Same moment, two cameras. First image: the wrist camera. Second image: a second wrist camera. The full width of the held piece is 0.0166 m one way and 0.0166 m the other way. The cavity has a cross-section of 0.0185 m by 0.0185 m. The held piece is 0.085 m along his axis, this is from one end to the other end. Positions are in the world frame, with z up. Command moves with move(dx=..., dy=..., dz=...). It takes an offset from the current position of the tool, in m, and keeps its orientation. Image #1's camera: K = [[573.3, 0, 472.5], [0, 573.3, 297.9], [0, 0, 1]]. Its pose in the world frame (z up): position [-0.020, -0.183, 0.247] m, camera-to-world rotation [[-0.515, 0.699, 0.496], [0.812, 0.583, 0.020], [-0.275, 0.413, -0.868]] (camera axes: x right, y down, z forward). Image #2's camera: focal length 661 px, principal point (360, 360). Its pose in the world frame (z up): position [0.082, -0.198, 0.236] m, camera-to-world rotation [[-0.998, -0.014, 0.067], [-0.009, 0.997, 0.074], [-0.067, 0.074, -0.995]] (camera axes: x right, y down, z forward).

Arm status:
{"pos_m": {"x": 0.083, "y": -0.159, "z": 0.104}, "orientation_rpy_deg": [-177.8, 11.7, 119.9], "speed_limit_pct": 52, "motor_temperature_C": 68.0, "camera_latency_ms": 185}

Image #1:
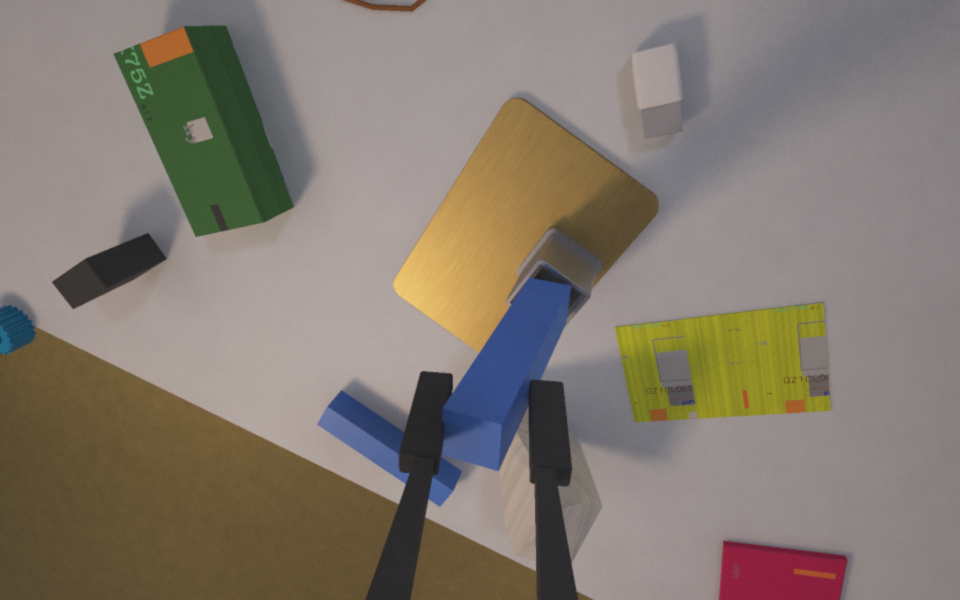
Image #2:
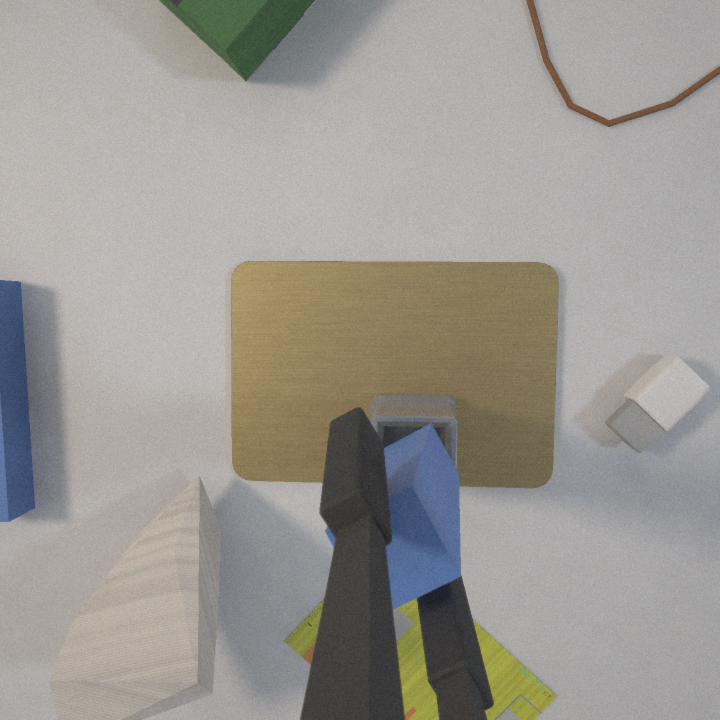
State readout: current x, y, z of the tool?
{"x": 0.083, "y": -0.159, "z": 0.104}

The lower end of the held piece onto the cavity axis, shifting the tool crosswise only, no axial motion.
move(dx=0.002, dy=0.000, dz=0.000)
